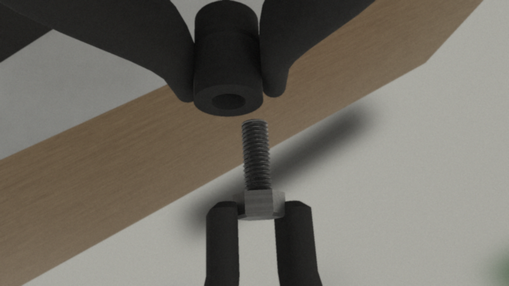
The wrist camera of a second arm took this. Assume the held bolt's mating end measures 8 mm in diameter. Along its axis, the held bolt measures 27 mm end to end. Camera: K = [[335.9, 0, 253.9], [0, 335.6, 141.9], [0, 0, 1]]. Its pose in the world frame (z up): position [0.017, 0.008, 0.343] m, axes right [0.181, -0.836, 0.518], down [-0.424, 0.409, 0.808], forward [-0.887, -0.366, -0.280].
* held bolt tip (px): (254, 123)
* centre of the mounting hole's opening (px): (228, 102)
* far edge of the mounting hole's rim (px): (229, 109)
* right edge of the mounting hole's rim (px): (245, 101)
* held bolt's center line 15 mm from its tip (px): (257, 173)
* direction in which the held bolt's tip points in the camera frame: [-0.05, -0.95, 0.31]
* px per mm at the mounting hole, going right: 3.8
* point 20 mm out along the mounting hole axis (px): (230, 174)
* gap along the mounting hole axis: 0.0019 m
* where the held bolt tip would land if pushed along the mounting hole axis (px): (254, 117)
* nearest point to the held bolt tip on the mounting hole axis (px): (228, 108)

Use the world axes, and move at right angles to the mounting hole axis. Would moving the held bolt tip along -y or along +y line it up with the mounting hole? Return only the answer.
+y

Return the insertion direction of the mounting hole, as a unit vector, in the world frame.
[0.08, -0.47, -0.88]

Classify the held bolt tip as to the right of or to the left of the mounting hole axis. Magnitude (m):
0.0070 m right

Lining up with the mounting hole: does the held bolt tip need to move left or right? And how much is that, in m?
0.0070 m left

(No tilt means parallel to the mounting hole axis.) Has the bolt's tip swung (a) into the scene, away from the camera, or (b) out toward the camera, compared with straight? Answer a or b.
b

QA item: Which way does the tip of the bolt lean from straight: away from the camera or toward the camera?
The tip leans 2° toward the camera.

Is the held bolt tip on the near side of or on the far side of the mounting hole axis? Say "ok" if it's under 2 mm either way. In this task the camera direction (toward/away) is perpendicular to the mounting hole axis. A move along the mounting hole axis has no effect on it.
far side

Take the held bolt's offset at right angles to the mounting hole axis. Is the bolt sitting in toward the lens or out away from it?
out

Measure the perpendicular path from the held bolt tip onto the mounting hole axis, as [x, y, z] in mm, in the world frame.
[9.2, 8.0, -3.4]

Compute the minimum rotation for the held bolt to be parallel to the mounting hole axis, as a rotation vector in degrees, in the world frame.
[-1, 2, -1]
